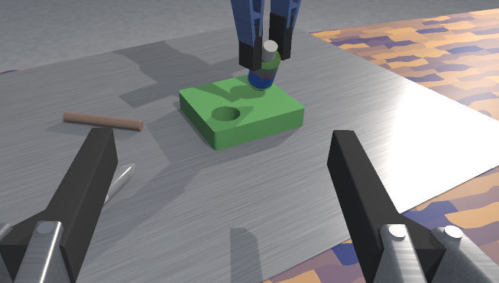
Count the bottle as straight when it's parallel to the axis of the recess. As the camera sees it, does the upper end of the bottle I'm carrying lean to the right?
Yes

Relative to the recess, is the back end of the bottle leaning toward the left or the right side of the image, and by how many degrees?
Toward the right side, 7 degrees

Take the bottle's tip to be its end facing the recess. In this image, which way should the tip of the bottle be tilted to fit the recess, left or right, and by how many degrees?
Right, 7 degrees

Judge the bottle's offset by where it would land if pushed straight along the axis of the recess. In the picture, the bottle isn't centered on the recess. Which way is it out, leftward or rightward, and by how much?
Rightward, 26.7 mm

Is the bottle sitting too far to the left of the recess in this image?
No

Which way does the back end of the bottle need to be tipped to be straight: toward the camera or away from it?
The back end needs to be tipped away from the camera.

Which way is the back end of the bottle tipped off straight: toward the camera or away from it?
The back end is tipped toward the camera.

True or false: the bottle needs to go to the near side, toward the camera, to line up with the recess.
True

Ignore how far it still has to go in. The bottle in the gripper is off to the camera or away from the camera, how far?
Away from the camera, 31.1 mm.
